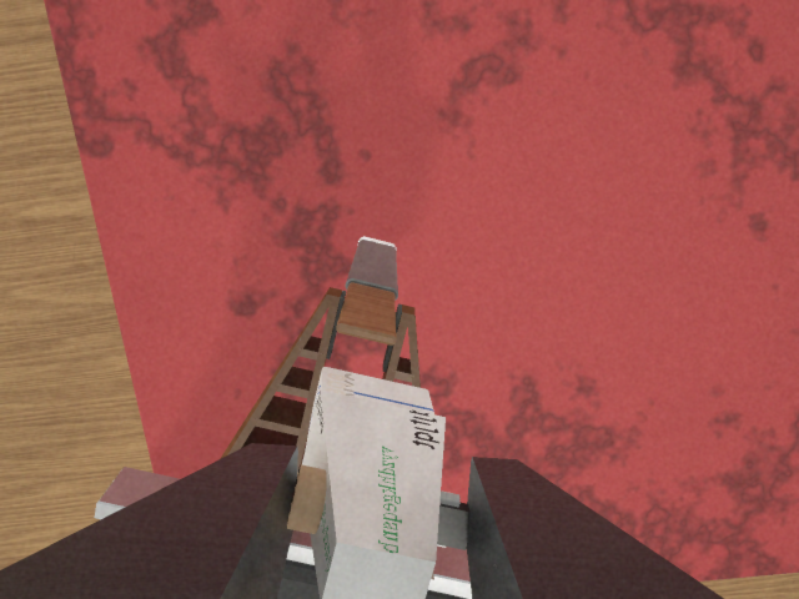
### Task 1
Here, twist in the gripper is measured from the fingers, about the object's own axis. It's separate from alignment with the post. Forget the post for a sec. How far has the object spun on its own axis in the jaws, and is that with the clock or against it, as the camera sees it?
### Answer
11 degrees with the clock
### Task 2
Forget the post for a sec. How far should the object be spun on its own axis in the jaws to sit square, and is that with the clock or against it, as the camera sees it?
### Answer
11 degrees against the clock
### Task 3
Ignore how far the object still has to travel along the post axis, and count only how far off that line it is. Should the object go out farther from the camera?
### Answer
No
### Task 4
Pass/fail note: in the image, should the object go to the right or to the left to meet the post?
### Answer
To the left
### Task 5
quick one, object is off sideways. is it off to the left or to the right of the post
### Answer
to the right
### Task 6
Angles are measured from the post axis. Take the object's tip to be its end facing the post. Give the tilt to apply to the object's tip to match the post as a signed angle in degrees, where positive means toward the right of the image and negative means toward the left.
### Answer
+2°
